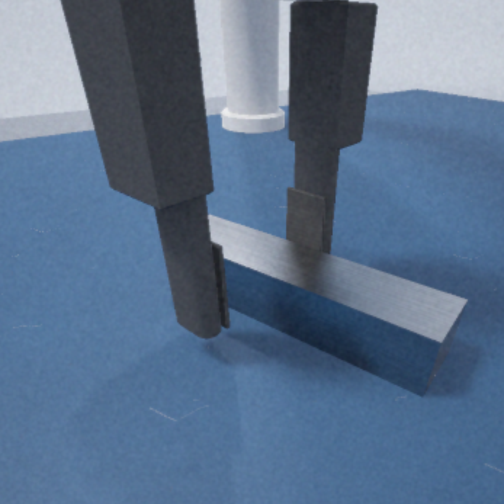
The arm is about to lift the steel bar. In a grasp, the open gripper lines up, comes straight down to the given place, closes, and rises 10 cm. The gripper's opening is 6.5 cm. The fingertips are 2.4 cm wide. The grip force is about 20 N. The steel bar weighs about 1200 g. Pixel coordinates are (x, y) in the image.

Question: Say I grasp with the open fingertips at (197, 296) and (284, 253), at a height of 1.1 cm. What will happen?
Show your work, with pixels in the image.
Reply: Way in: clear.
The fingers overlap it by 1.9 cm from their tips.
Width at the pads: 3.7 cm
Once gripped, the pads press on it about 5° from head-on.
Weight: about 1200 g
Center of mass: (297, 289), 3.6 cm horizontally from the middle of where it's gripped
That's more twist than the pads can resist.
Answer: It swings in the fingers, since they grip too far from its center of mass.
